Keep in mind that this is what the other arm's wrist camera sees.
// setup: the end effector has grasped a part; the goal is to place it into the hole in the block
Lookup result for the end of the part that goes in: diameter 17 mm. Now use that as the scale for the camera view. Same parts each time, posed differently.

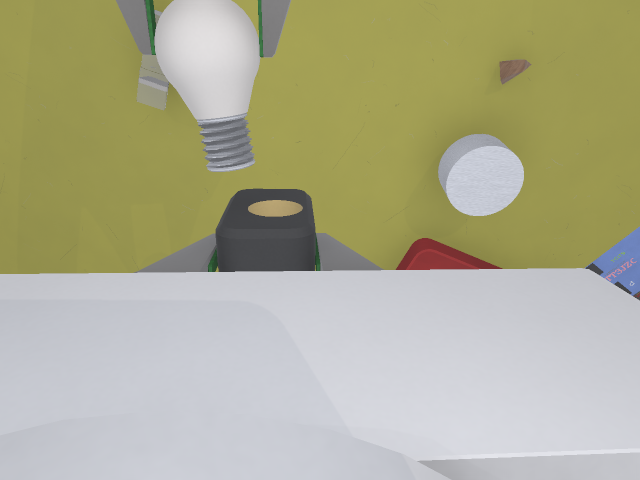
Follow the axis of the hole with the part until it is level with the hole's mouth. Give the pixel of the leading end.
(233, 200)

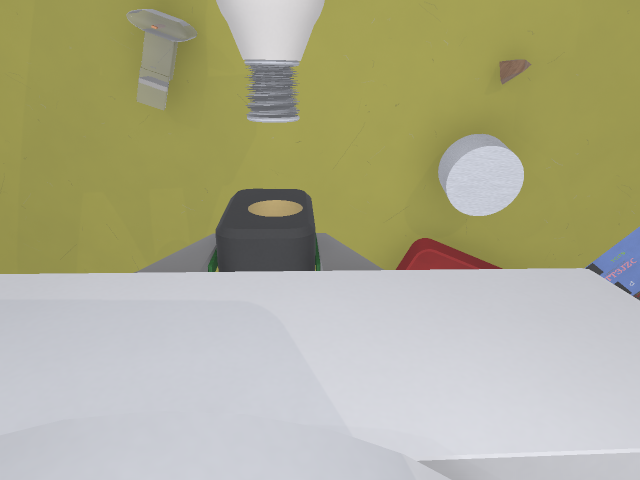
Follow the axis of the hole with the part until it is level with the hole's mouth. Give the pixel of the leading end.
(275, 207)

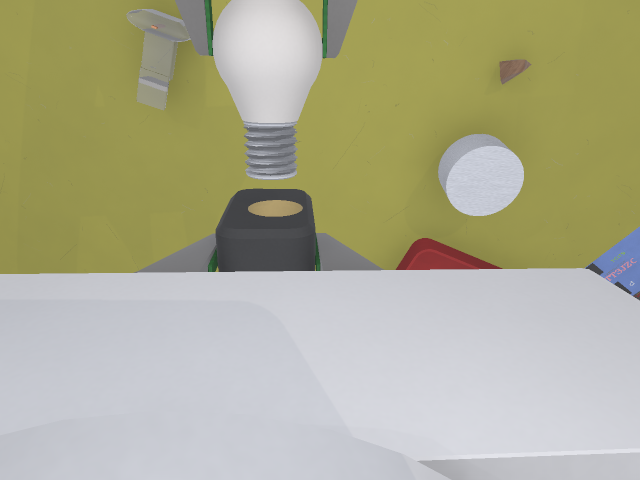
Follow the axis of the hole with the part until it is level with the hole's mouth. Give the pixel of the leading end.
(272, 209)

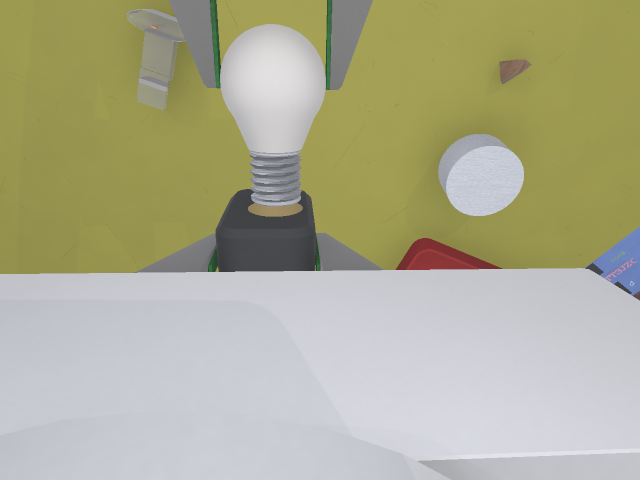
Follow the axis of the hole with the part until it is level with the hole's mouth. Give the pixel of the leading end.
(276, 208)

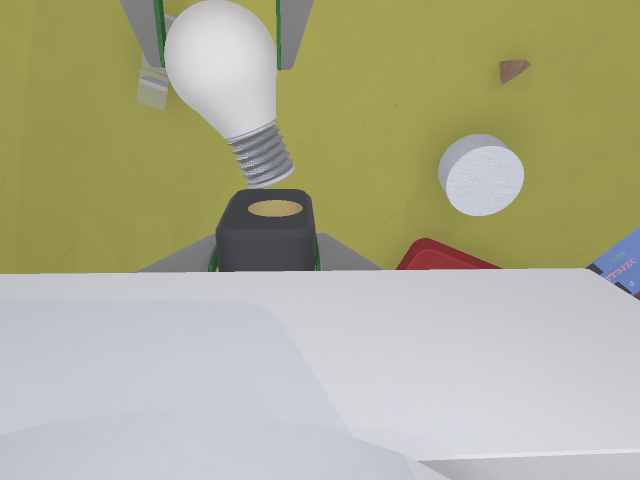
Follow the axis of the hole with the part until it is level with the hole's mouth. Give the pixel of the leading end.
(273, 210)

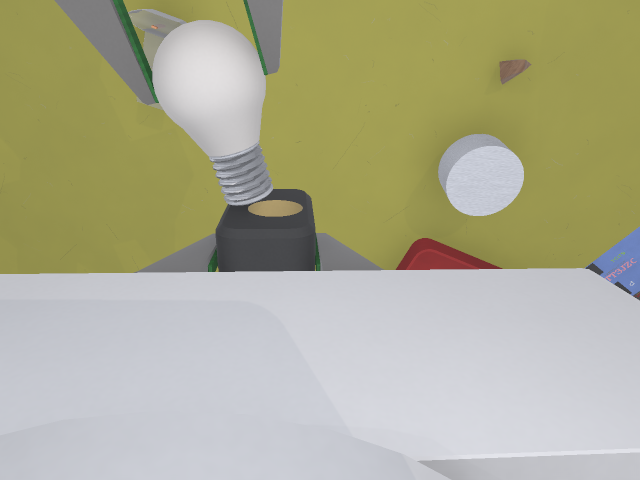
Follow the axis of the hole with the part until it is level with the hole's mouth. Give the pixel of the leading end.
(250, 208)

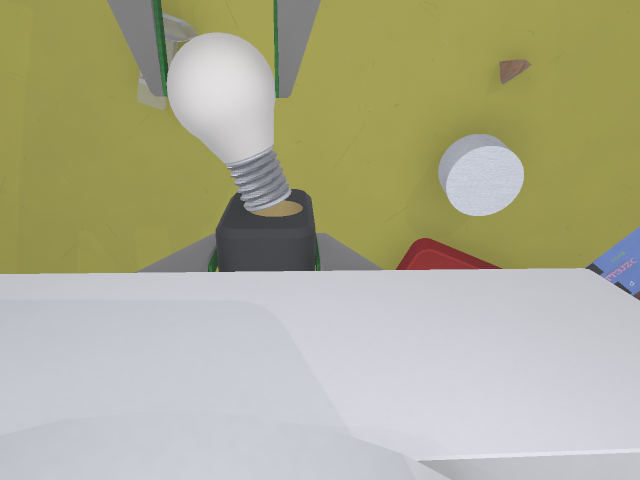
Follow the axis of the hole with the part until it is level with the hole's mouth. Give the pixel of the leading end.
(269, 208)

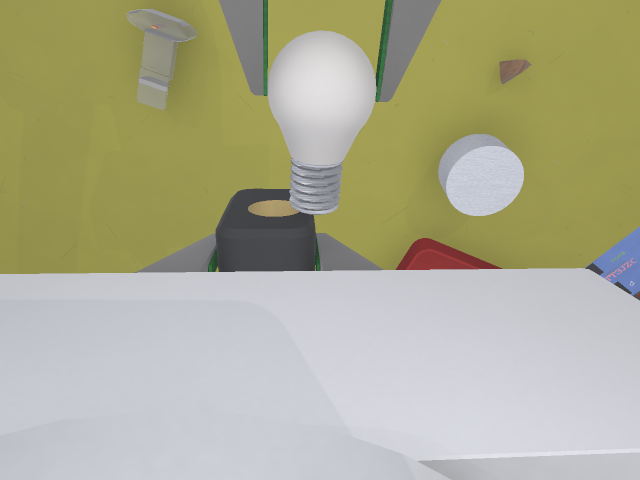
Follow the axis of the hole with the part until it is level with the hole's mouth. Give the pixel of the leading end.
(314, 209)
